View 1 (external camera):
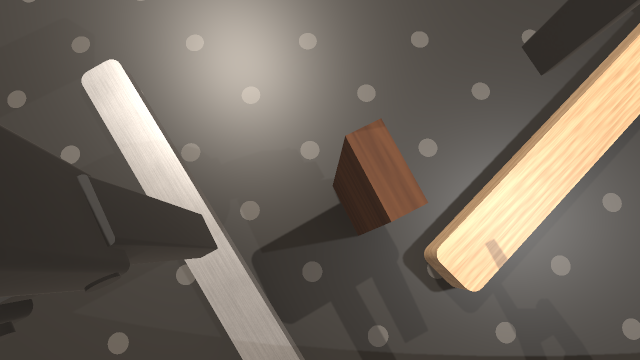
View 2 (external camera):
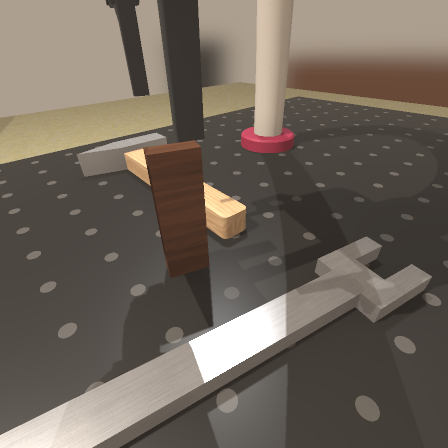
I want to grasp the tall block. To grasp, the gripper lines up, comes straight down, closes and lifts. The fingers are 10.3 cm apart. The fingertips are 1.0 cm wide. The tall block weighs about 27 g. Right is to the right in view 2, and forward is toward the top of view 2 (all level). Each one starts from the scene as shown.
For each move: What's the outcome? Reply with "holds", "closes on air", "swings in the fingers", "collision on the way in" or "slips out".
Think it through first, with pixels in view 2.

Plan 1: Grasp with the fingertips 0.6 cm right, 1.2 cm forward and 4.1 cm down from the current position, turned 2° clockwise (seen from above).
Open fingertips: [166, 148] and [206, 210]
Their height above the table: 8.0 cm
Way in: clear.
The fingers overlap it by 1.9 cm from their tips.
Width at the pads: 1.4 cm
Once gripped, the pads press on it head-on.
Weight: about 27 g
Center of mass: [181, 215], 0.5 cm horizontally from the middle of where it's gripped
The pads can hold that.
Answer: holds

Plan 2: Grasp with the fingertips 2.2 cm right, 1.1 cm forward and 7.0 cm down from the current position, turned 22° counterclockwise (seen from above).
Open fingertips: [165, 188] and [264, 240]
Their height above the table: 5.1 cm
Way in: clear.
The fingers overlap it by 4.8 cm from their tips.
They meet a corner or a slope.
That's too steep for friction to hold.
Answer: slips out
